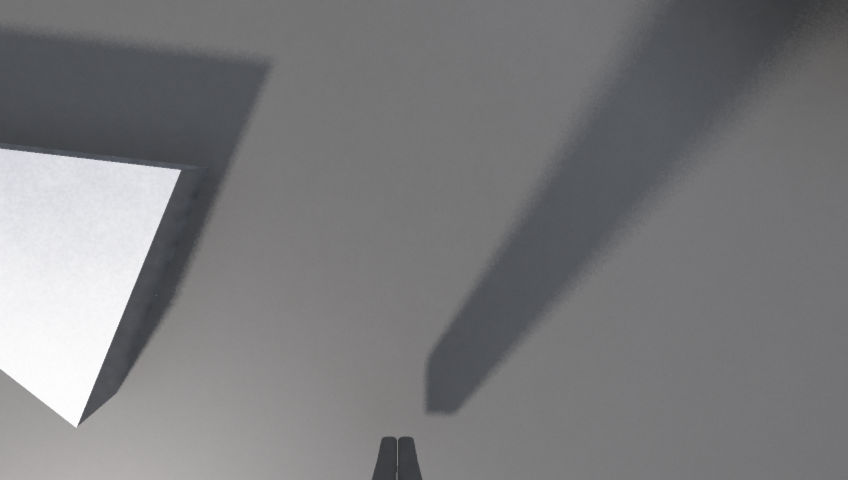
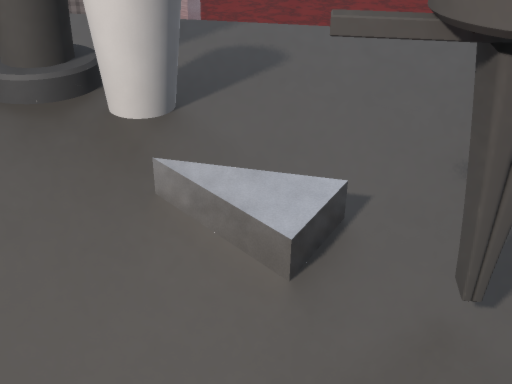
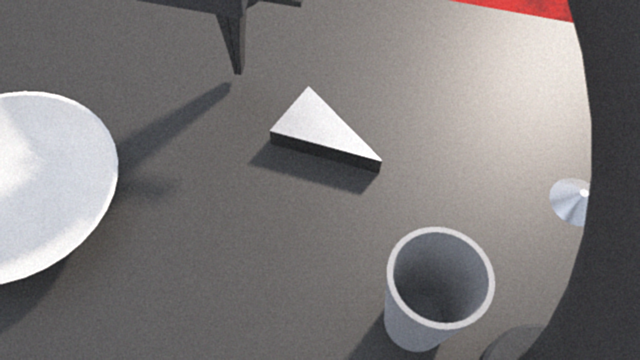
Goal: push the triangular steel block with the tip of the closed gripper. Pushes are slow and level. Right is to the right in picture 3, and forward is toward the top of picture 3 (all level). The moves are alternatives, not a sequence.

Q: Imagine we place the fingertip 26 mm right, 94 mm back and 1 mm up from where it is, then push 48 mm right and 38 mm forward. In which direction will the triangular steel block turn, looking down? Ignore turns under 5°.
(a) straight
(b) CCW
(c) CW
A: c

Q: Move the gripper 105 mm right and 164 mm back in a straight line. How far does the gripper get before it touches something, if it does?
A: About 63 mm

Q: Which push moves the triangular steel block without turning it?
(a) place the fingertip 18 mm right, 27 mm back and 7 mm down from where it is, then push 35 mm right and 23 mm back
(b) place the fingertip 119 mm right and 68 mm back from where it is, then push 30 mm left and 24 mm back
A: (a)

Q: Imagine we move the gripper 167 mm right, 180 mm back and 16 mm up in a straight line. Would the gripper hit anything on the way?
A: Yes.

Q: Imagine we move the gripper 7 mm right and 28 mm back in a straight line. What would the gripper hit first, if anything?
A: Nothing
